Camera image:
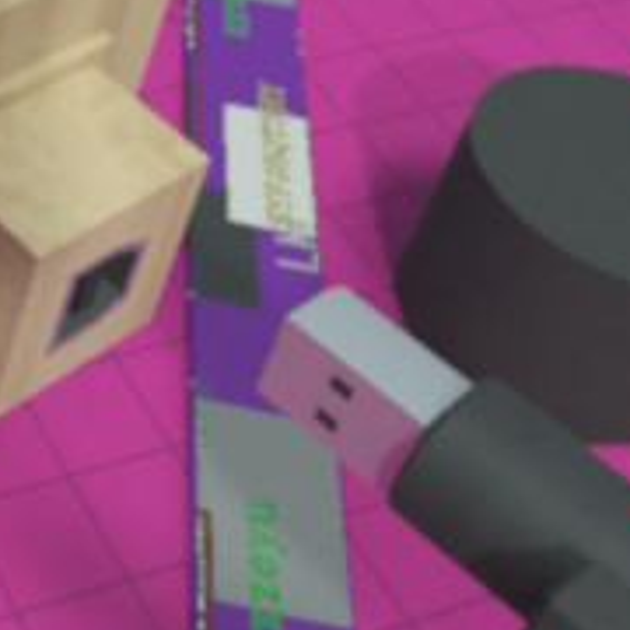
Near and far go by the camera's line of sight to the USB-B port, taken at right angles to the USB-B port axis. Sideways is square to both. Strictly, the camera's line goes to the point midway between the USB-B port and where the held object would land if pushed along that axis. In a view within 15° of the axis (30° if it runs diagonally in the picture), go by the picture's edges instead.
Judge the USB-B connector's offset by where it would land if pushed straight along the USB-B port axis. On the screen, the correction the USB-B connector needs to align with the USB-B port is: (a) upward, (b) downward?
(b) downward
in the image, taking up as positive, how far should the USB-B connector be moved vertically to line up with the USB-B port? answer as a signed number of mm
-8 mm
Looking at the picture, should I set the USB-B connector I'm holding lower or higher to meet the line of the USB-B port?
lower
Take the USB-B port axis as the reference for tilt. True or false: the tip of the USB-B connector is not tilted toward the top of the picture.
True
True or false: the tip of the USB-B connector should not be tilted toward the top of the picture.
False
